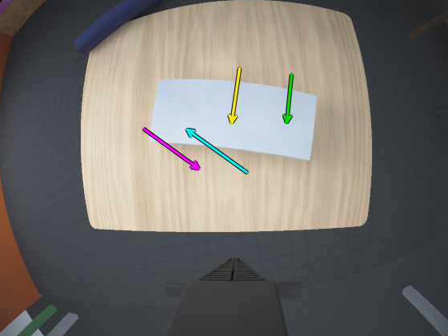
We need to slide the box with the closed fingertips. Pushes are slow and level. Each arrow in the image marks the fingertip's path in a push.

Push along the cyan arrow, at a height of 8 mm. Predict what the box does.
It slides, and turns clockwise by about 15° (seen from above).

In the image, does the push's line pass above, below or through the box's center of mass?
Below it

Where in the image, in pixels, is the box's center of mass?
[232, 116]

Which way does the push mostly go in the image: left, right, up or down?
left

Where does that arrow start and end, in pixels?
From [246, 172] to [187, 129]
